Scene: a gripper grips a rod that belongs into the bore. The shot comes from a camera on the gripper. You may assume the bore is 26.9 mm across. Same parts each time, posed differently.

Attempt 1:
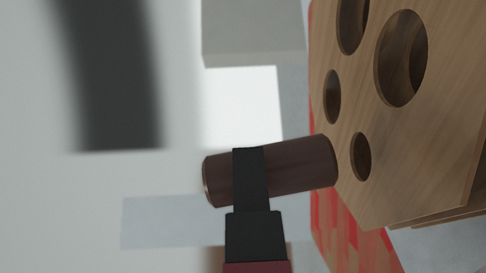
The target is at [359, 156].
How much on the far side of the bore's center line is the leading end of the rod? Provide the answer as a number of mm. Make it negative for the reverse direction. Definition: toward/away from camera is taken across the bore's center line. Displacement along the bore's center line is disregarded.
-18.7

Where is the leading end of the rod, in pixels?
[330, 158]

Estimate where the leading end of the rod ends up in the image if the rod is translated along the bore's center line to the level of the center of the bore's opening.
[376, 156]

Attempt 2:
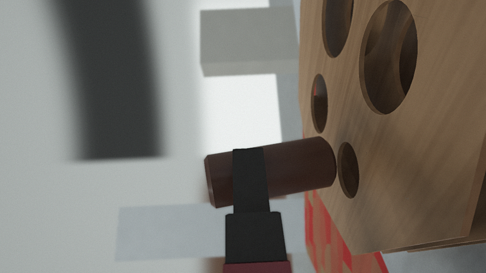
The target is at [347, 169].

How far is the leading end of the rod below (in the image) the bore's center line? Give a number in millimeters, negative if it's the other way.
-4.9

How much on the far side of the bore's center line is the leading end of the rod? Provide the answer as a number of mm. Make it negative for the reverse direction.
4.0

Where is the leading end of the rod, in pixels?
[326, 160]

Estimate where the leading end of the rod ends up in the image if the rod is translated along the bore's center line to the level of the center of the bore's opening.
[343, 159]

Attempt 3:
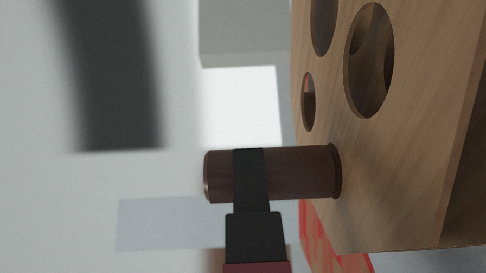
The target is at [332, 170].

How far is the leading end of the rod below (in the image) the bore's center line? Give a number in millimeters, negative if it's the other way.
0.0

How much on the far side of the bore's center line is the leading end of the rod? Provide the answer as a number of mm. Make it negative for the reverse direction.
0.0

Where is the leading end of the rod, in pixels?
[330, 170]

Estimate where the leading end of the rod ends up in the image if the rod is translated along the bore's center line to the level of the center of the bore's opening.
[332, 170]

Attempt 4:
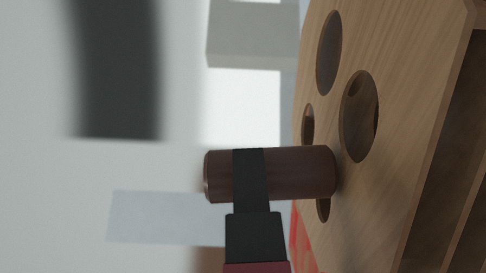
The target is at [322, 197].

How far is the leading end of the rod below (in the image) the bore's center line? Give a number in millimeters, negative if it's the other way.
-13.6

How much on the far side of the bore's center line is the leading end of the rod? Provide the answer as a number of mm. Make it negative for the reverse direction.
-20.9

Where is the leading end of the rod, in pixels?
[330, 170]

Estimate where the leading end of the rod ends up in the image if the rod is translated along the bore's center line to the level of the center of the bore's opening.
[335, 171]

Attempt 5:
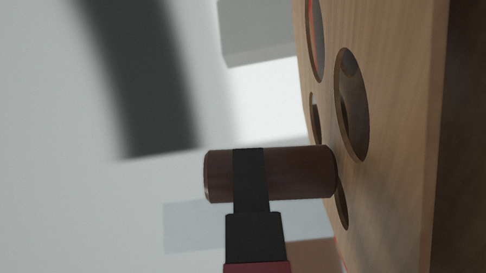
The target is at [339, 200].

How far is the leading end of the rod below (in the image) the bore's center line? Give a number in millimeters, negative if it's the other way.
-14.0

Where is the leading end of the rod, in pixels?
[330, 170]

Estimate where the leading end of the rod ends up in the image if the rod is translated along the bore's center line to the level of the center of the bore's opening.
[334, 170]
